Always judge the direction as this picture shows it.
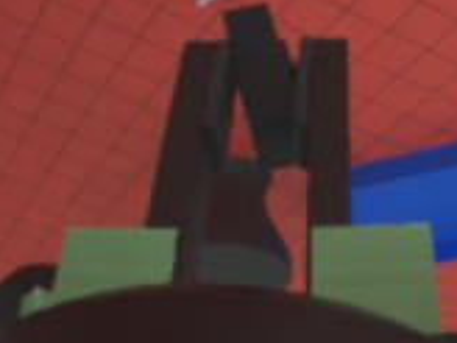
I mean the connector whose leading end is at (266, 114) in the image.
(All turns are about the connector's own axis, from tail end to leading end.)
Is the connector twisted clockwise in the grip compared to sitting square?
No
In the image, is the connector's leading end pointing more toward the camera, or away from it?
Away
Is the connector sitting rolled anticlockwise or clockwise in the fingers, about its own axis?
Anticlockwise
